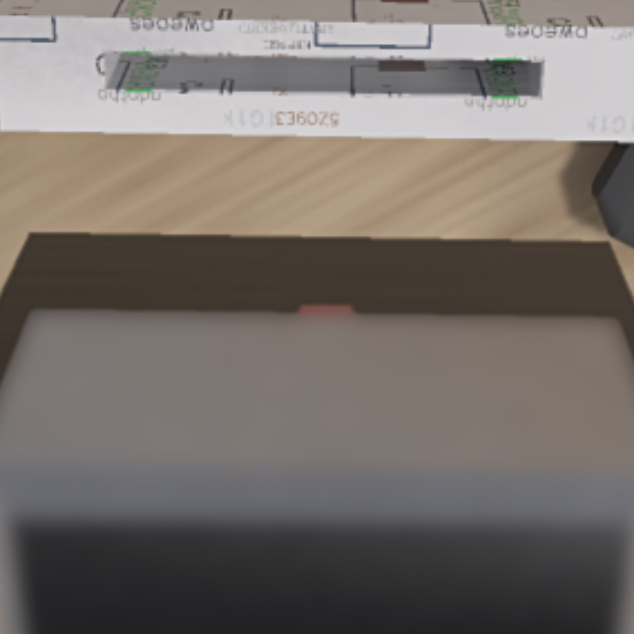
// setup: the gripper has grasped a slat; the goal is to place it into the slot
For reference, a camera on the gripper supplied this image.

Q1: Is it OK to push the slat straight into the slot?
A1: Yes. It's lined up and straight, so push it straight in.
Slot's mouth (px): [323, 75]
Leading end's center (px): [321, 250]
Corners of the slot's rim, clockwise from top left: [102, 53], [542, 61], [539, 97], [105, 89]
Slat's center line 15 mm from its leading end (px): [320, 301]
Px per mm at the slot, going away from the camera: 6.3
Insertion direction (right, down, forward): [-0.02, -0.51, 0.86]
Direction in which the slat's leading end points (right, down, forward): [-0.02, -0.51, 0.86]
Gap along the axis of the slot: 75 mm
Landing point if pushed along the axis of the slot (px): [323, 75]
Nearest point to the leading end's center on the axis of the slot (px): [320, 250]
